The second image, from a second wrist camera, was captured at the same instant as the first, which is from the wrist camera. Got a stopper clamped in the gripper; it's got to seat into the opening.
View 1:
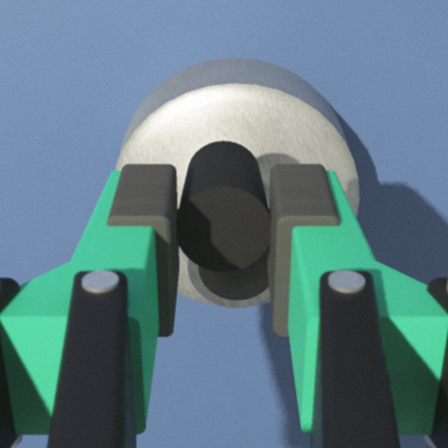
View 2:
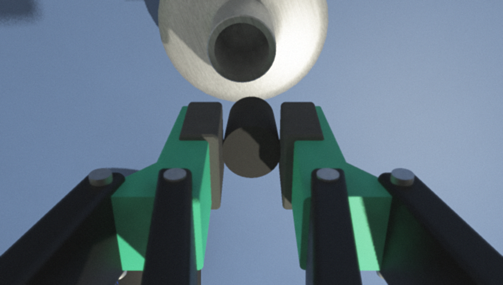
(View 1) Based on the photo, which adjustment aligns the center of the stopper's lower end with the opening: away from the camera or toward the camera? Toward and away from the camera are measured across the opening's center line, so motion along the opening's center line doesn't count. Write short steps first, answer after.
View 1: leading end at [223, 174], opening at [237, 267]
View 2: leading end at [251, 117], opening at [241, 50]
Let g be the gap along the axis, d the offset away from view 1's camera, and s the offset to the right in view 1
s ≈ -2.5 mm
In view 1 it looks -18.1 mm out along the axis: 0.51 g + 0.86 d + 0.01 s = -18.1
In view 2 it looks 20.7 mm out along the axis: 0.3 g - 0.95 d + 0.08 s = 20.7
Solving: g = 1.1 mm, d = -21.7 mm
Final answer: Away

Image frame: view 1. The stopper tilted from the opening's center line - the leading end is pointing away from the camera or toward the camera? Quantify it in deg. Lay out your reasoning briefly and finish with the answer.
If it were straight, the stopper would be seen about 24° from end-on
It's seen about 24° from end-on
Its tail end leans 24 - 24 = 0°
Final answer: 0 degrees

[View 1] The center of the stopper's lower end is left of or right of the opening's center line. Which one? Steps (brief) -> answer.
Leading end at [223, 174], opening at [237, 267]
Gap along the axis ≈ 1.1 mm
Pushed straight in, it lands at [223, 172]
Its miss has a component of 12.2 px left
Scale that way ≈ 4.93 px/mm
Offset = 12.2 / 4.93 = 2.5 mm
Final answer: Left
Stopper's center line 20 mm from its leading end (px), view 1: [223, 222]
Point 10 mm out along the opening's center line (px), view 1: [238, 293]
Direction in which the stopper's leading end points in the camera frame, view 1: [0.00, -0.47, 0.88]
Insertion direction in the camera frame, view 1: [0.00, -0.47, 0.88]
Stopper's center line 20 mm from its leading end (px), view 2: [251, 147]
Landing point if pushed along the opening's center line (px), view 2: [251, 115]
